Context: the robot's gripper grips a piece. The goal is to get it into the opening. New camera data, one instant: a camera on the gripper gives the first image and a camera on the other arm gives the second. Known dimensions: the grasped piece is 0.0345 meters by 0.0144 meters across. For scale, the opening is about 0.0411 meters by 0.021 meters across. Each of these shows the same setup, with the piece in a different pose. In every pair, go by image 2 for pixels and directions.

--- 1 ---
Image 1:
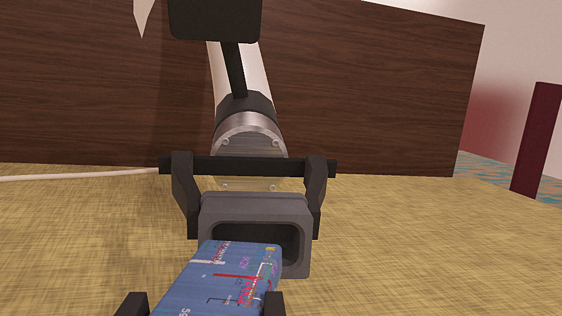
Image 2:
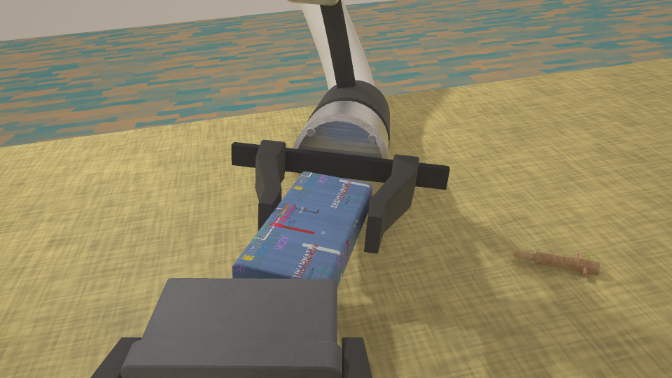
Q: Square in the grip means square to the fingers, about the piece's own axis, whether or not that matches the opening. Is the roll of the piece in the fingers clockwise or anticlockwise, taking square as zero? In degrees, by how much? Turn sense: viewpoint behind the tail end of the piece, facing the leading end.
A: Clockwise, 0.1°
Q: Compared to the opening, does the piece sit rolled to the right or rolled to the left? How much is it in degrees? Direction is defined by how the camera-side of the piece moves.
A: Right, 3.4°
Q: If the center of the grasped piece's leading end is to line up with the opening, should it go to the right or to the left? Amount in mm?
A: Left, 5.9 mm
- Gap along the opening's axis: 10.4 mm

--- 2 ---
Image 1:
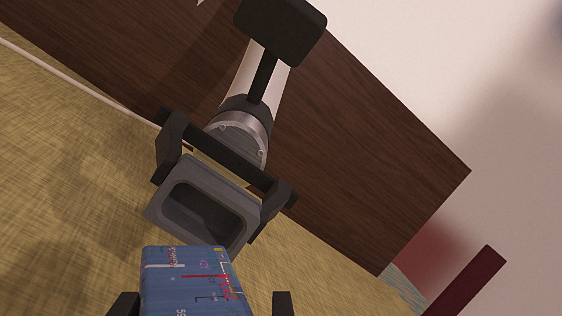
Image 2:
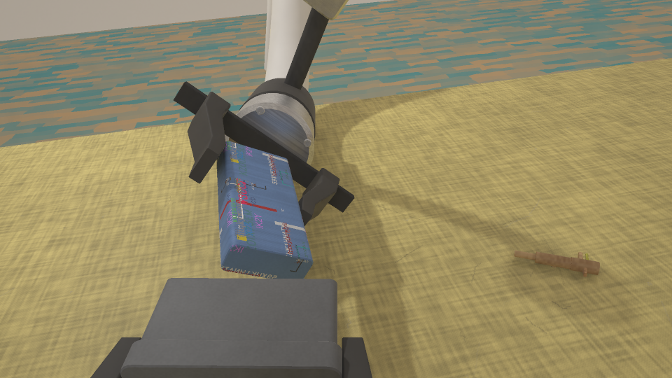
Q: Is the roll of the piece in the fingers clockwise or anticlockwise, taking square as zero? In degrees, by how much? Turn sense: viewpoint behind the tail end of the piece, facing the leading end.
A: Clockwise, 9.6°
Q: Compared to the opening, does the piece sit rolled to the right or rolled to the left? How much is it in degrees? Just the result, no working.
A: Right, 27.3°
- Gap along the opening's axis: 32.5 mm

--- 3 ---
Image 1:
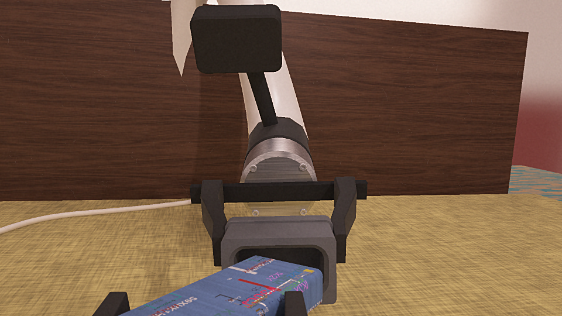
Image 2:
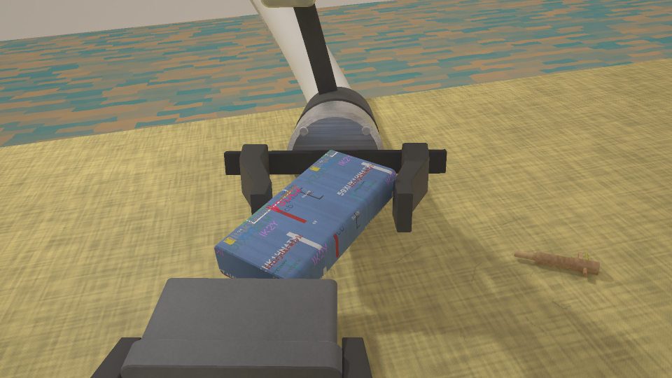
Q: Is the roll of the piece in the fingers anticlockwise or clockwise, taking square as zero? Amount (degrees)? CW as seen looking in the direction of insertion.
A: Clockwise, 1.1°
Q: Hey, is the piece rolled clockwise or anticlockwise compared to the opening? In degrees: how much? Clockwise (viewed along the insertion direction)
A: Clockwise, 0.8°
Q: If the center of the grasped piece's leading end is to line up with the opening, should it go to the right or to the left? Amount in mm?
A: Right, 3.6 mm
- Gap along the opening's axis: 13.5 mm

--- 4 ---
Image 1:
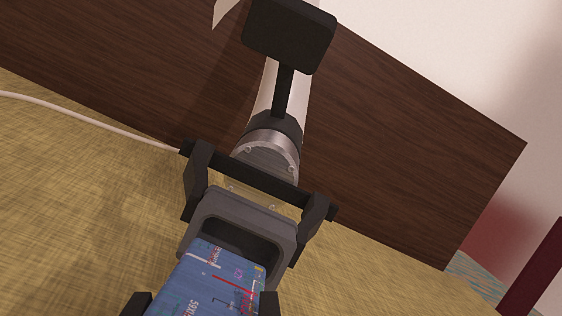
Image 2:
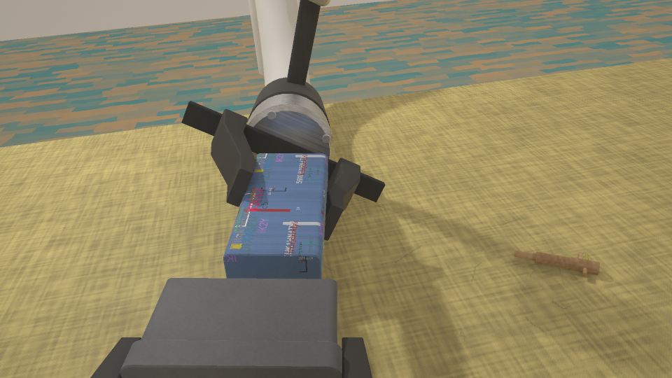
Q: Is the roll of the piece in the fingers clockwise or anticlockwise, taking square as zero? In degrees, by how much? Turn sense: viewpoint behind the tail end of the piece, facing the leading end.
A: Clockwise, 25.5°
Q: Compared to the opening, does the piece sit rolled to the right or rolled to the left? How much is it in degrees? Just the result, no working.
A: 0.0°
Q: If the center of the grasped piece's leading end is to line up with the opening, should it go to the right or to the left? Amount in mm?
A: Left, 2.7 mm
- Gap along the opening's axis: 20.5 mm

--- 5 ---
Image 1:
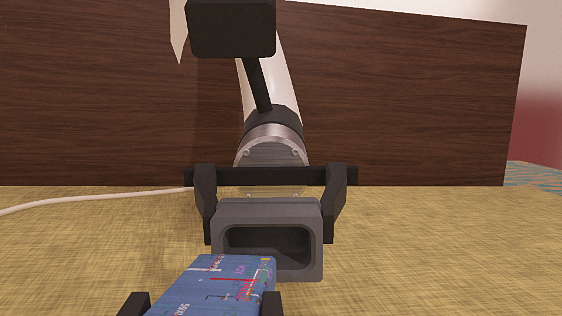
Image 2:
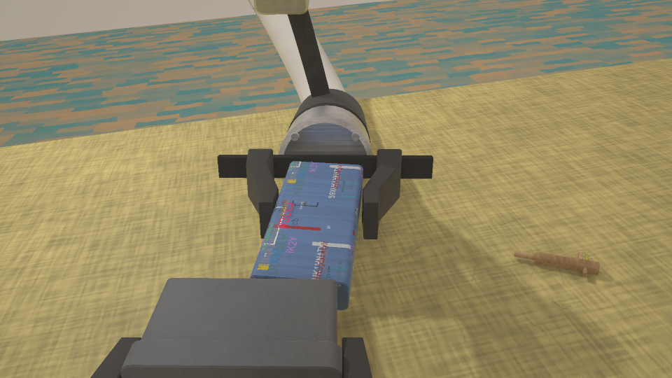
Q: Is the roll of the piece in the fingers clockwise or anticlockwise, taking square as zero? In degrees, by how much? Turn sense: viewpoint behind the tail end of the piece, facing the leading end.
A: Clockwise, 0.1°
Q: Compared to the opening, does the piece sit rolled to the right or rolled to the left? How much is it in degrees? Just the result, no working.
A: 0.0°
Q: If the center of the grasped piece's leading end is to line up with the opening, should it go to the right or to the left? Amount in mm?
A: Left, 13.1 mm
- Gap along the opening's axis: 13.1 mm
